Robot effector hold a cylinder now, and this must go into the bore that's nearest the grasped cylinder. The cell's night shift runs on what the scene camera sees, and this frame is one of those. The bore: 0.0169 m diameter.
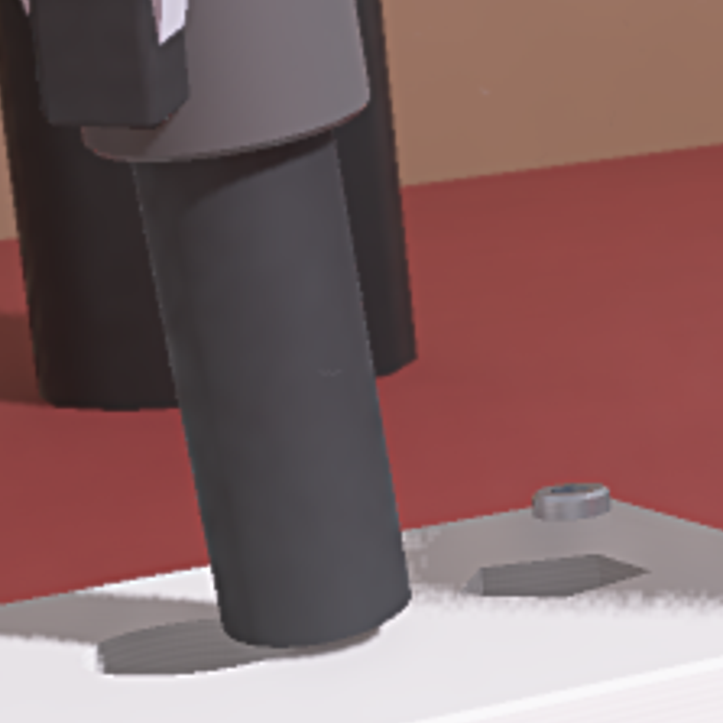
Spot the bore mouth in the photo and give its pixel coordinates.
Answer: x=197, y=645
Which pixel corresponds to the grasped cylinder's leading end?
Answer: x=316, y=608
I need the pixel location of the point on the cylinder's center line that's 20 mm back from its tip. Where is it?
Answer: x=267, y=338
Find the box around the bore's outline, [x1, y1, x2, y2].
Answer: [79, 617, 315, 676]
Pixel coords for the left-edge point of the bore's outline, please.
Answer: x=78, y=659
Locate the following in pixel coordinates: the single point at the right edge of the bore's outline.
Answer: x=315, y=631
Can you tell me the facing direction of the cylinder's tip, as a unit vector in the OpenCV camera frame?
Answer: [0.13, 0.92, 0.37]
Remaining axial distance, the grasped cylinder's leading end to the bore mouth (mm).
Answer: 2.2 mm
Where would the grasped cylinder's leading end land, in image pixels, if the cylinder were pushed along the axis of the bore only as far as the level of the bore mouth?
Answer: x=320, y=638
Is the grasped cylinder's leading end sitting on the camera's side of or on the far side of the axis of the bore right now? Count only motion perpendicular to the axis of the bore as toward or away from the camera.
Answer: camera's side
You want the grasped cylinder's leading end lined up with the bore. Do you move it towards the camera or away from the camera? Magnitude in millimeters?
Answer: 2.4 mm away
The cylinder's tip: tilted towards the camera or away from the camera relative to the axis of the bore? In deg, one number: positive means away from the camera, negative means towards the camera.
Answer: 9
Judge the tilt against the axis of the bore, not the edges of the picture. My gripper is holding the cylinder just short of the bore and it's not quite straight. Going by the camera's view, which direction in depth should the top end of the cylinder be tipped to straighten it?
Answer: Away from the camera
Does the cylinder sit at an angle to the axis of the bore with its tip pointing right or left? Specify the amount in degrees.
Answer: 4° right
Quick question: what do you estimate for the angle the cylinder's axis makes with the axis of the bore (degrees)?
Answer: 9
